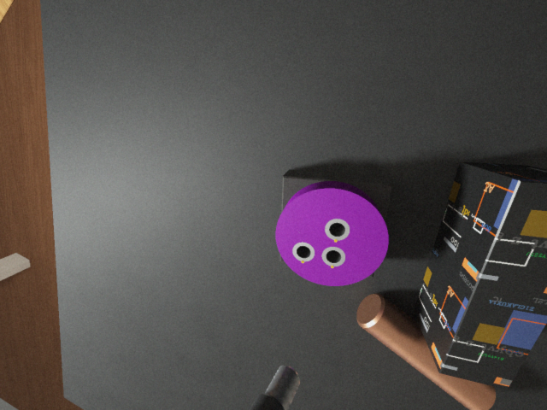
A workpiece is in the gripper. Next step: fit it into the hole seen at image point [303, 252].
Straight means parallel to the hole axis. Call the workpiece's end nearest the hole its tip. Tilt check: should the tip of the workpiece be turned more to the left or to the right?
left
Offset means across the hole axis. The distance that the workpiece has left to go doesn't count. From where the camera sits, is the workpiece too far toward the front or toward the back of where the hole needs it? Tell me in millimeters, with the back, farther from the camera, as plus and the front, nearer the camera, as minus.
+8.1 mm
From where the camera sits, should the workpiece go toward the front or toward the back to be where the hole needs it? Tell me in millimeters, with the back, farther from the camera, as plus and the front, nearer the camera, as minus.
-8.1 mm
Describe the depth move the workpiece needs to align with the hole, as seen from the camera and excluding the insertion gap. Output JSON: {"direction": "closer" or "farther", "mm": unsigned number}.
{"direction": "closer", "mm": 8.1}
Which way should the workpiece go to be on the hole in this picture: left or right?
left
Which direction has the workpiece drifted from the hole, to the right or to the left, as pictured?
It has drifted to the right.
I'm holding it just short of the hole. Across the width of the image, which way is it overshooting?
To the right.
